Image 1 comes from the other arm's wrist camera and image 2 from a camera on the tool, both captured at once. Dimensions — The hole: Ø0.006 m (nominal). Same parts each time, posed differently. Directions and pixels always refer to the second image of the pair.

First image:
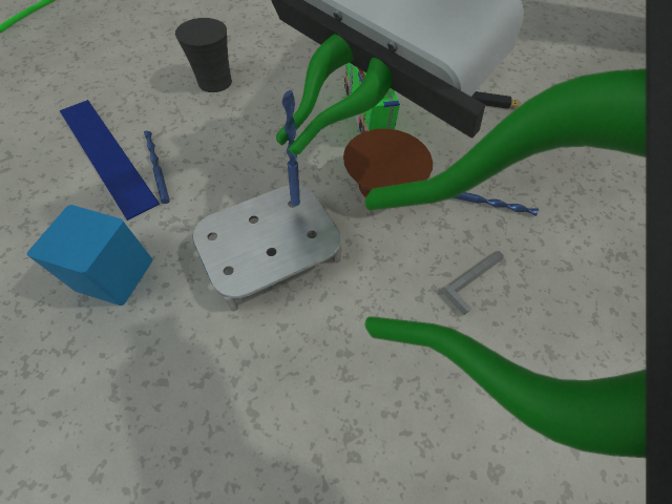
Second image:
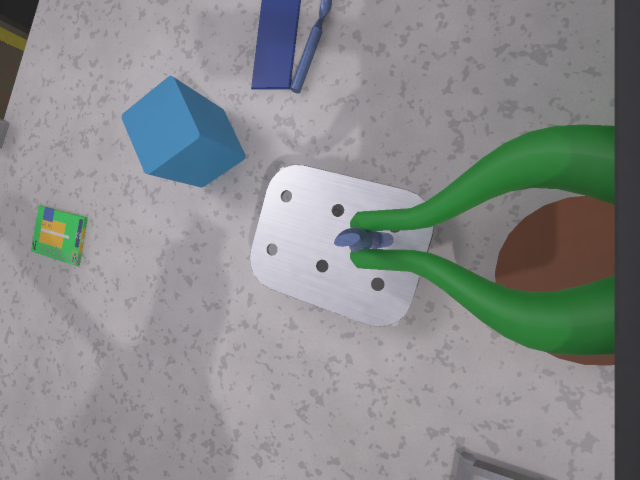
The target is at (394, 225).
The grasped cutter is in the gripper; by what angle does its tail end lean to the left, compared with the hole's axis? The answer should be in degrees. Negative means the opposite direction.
-1
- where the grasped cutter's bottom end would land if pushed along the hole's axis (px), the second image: (389, 240)
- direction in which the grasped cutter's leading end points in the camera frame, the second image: [0.30, 0.00, 0.96]
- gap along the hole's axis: 8.4 mm

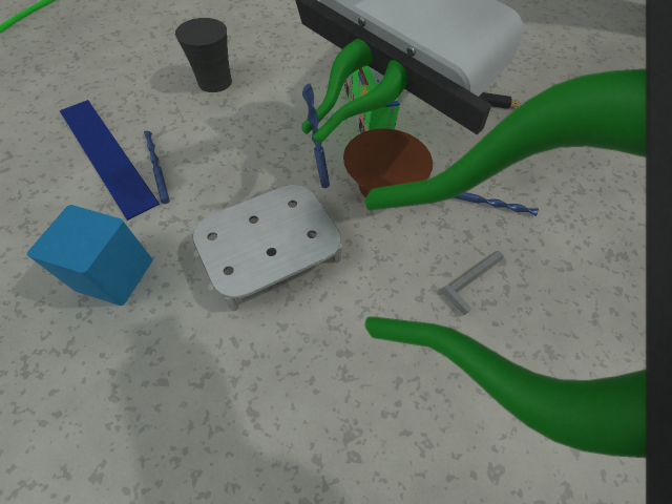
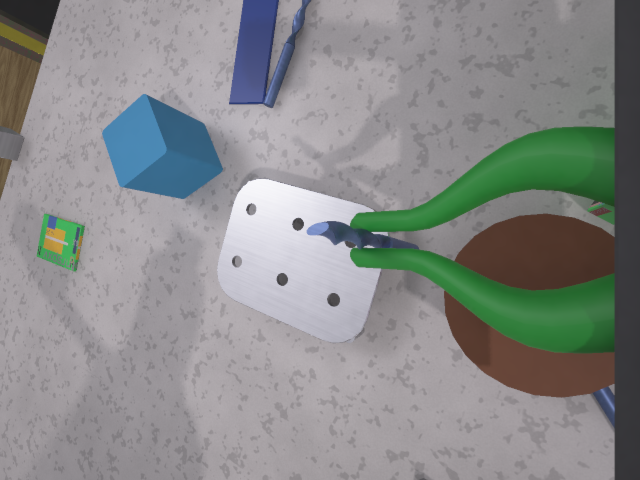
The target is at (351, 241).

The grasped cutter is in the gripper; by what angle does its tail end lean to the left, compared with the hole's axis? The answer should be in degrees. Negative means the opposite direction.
8
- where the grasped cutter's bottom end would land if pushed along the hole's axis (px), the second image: (412, 251)
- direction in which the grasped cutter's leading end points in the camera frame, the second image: [0.50, 0.09, 0.86]
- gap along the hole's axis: 0.5 mm

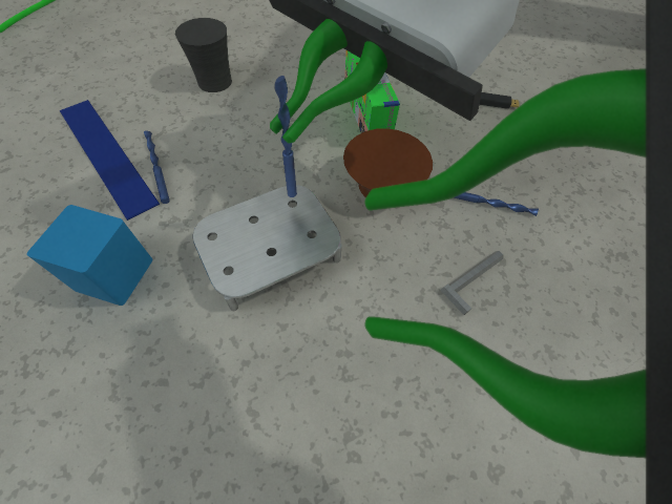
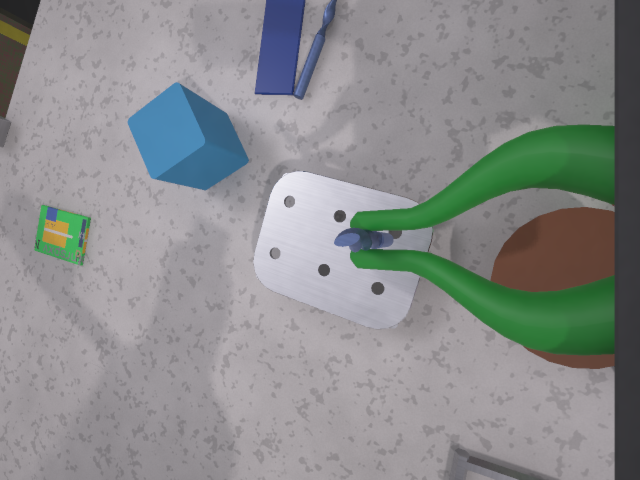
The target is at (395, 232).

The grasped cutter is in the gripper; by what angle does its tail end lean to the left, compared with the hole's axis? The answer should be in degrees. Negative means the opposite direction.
0
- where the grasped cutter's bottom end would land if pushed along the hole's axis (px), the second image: (390, 240)
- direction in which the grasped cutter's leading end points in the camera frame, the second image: [0.30, 0.00, 0.96]
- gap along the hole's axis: 13.7 mm

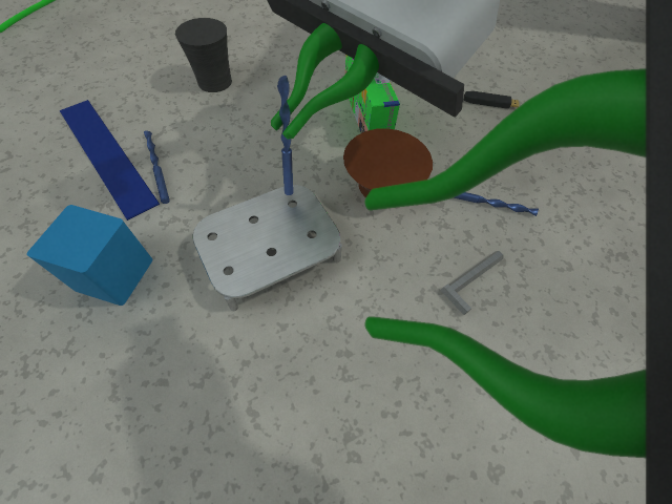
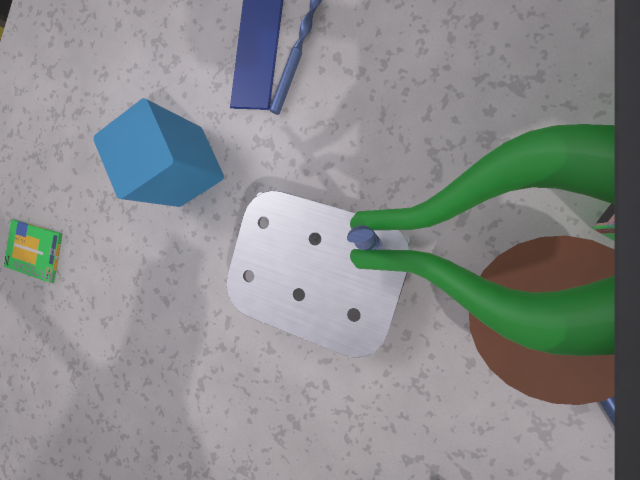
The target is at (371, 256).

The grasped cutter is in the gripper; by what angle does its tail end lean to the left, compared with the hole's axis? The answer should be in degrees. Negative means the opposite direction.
-5
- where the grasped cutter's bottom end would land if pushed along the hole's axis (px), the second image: (376, 244)
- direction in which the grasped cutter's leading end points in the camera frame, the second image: [0.20, 0.04, 0.98]
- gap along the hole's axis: 4.2 mm

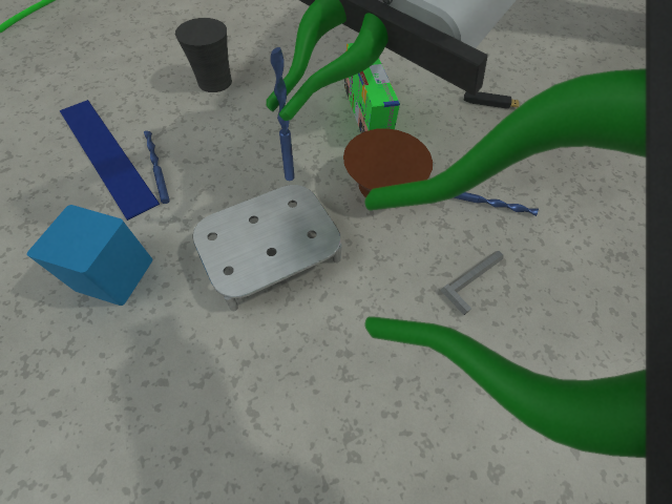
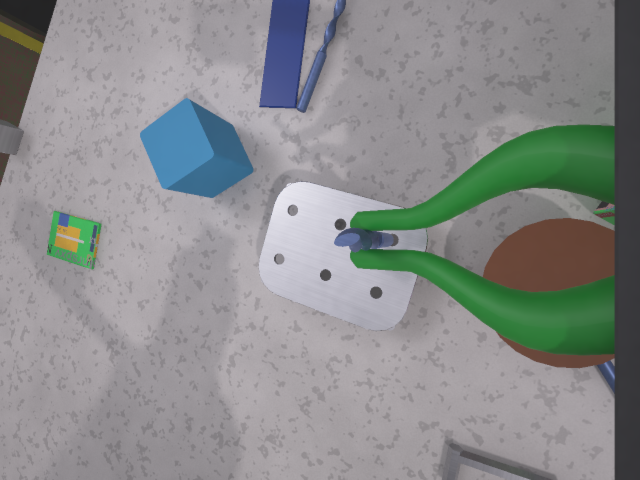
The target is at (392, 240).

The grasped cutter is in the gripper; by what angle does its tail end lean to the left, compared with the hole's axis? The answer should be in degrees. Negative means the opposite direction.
0
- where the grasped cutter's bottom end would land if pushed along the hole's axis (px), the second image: (392, 240)
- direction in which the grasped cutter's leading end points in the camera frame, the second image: [0.30, 0.00, 0.96]
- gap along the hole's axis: 23.5 mm
